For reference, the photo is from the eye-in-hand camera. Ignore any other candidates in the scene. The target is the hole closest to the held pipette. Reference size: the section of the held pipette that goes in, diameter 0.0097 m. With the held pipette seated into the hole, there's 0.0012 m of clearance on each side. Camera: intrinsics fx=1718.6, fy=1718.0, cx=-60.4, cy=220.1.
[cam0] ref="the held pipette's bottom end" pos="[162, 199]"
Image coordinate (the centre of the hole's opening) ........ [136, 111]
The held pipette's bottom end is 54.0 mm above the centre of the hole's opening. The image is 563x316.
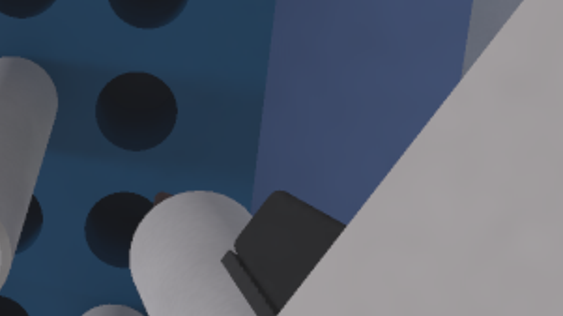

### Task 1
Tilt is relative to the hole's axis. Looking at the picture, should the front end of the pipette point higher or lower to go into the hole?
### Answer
higher

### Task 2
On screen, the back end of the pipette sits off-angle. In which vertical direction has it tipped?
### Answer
Up

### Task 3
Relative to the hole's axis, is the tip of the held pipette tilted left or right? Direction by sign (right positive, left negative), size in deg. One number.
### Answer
-8

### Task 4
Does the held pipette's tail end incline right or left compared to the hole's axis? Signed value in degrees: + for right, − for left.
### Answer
8

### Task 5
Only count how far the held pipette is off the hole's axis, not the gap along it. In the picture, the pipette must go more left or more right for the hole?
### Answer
More left

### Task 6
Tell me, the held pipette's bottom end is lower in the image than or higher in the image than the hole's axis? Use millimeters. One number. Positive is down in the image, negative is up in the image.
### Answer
-2.0

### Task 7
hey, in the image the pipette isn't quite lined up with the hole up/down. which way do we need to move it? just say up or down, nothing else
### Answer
down
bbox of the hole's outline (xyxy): [95, 71, 177, 151]
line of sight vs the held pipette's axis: 14 degrees
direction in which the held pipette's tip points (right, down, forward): [0.00, -0.22, 0.98]
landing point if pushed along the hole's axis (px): [165, 99]
